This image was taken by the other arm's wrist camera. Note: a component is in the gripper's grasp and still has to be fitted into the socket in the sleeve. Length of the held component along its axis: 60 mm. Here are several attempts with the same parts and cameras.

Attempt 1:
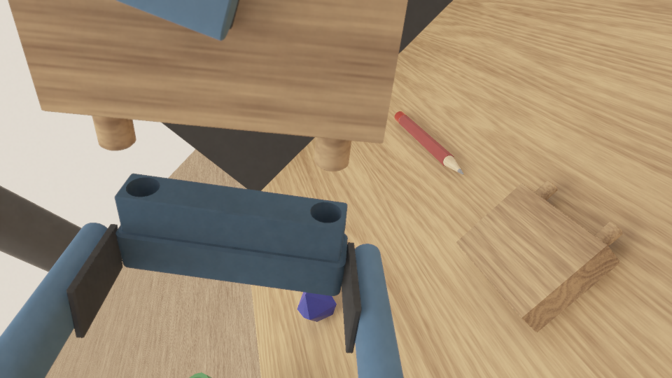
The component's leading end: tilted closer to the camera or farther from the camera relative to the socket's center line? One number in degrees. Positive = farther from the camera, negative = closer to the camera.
-2
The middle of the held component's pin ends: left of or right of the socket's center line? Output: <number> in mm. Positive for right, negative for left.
-1.8
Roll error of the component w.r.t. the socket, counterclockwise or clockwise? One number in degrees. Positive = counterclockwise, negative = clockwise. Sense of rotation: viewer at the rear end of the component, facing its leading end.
+3
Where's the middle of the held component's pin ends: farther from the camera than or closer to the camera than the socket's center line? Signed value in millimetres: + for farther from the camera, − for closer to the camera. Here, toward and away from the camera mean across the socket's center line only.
-5.8
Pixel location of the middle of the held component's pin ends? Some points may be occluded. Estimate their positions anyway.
(225, 153)
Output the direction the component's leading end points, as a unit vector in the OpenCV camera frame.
[-0.09, 0.80, 0.59]
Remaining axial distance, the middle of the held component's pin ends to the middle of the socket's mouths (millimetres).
17.9 mm

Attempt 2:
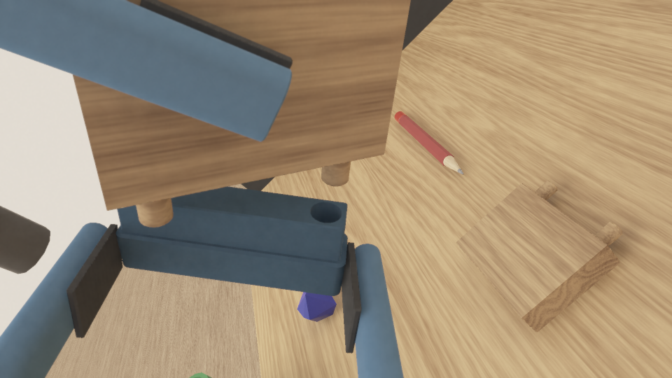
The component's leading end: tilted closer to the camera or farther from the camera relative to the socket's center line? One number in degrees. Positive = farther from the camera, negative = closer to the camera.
-2
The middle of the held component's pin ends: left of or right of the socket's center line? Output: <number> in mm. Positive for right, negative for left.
+4.5
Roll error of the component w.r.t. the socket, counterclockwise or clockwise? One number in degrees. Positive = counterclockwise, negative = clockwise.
+31
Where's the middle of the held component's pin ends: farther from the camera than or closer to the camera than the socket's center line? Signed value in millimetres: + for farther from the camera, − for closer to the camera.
+0.1
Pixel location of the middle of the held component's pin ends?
(252, 197)
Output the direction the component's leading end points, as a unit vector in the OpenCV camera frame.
[-0.08, 0.81, 0.58]
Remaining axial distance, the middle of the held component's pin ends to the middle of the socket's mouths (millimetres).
0.4 mm

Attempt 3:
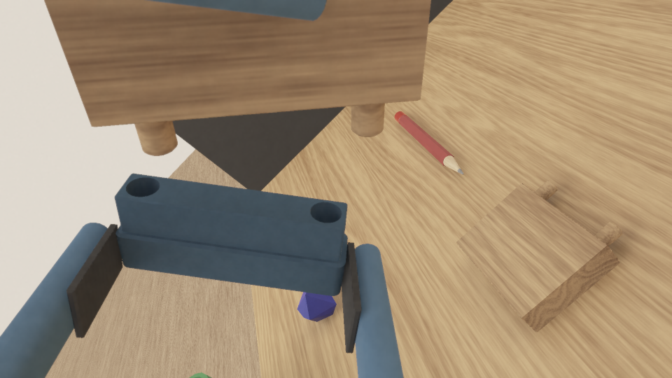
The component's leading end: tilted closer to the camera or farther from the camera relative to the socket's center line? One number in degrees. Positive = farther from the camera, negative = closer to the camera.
-1
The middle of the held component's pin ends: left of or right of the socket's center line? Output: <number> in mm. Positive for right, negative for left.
+7.5
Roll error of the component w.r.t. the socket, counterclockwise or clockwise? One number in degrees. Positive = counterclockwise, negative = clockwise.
+13
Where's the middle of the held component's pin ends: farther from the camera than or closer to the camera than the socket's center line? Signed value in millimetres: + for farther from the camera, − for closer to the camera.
-1.7
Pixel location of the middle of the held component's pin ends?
(266, 138)
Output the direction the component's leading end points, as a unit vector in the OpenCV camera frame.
[0.01, 0.79, 0.61]
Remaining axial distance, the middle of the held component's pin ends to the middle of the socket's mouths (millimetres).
19.2 mm

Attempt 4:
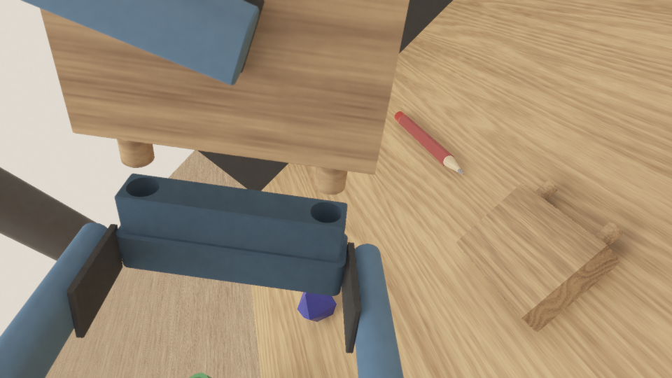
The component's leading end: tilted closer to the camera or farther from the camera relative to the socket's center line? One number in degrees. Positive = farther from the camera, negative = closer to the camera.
0
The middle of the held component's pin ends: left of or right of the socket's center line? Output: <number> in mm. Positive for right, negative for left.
0.0
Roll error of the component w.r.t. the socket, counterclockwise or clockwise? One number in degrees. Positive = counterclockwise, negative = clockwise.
0
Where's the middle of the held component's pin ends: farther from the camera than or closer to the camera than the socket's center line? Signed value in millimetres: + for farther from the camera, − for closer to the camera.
0.0
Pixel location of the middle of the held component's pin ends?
(233, 173)
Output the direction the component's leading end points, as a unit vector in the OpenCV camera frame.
[-0.11, 0.79, 0.61]
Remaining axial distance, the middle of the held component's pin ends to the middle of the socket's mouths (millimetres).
8.1 mm

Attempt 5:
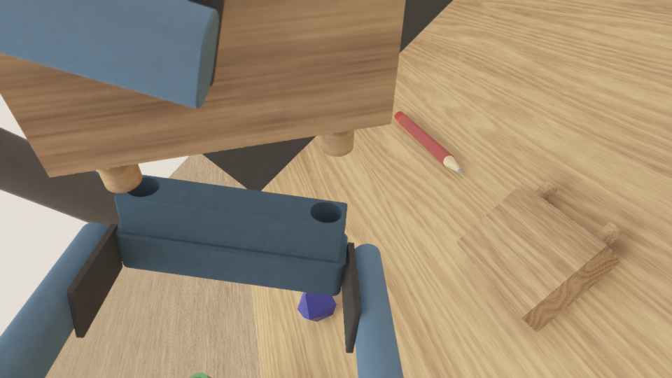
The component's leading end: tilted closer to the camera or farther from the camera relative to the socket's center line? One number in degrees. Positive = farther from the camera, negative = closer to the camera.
+7
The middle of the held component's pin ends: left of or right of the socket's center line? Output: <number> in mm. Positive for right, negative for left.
+0.3
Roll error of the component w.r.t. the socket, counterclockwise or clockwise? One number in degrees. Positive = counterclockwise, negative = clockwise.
+20
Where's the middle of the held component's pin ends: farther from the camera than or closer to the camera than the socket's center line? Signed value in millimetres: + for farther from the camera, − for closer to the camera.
-6.6
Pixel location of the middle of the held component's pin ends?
(235, 164)
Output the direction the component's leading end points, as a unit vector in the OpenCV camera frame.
[-0.01, 0.70, 0.71]
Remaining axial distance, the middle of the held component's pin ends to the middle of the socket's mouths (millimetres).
15.5 mm
